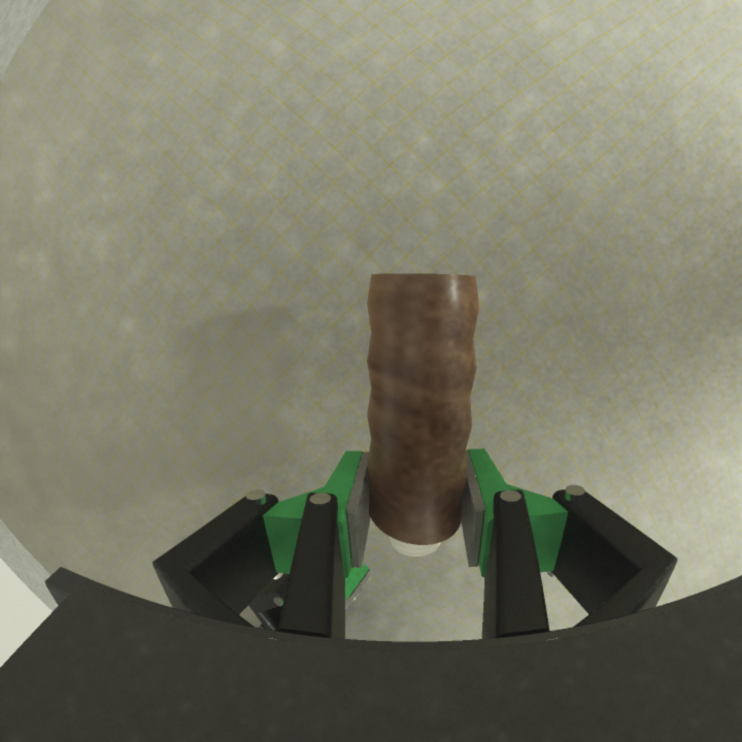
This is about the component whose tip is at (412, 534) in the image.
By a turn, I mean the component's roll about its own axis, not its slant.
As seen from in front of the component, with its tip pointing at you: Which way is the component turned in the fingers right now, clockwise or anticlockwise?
Clockwise
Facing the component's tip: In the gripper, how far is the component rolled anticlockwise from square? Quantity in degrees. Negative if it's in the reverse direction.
-17
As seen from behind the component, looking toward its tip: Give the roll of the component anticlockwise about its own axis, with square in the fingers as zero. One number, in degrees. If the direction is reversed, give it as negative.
17
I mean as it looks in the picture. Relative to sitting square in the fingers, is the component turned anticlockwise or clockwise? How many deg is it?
Anticlockwise, 17°
